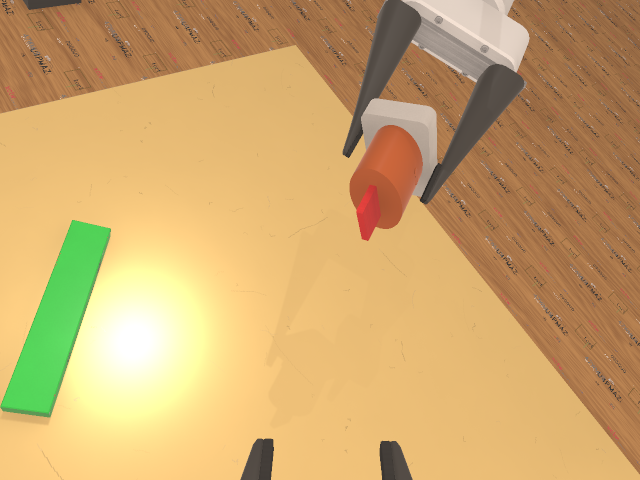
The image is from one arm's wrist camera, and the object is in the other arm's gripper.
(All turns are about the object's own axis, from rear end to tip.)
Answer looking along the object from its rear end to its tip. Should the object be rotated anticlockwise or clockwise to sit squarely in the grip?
Anticlockwise
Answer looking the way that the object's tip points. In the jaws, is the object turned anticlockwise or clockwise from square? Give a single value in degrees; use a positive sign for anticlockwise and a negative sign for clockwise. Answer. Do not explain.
-30
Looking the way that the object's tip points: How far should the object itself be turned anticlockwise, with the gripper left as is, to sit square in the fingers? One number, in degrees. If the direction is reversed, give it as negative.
30
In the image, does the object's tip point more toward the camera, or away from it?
Toward
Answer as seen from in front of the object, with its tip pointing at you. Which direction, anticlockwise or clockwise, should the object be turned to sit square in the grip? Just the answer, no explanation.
Clockwise
